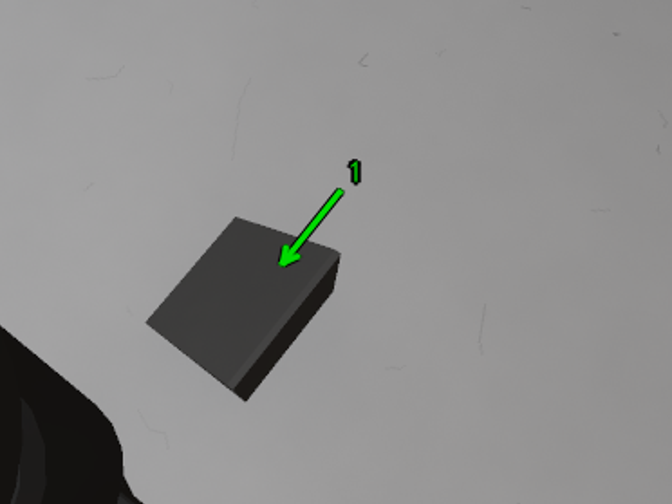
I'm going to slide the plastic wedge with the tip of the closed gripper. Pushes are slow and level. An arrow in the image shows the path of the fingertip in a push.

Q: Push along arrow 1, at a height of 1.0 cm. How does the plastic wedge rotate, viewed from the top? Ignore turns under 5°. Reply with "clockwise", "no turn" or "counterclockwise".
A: no turn
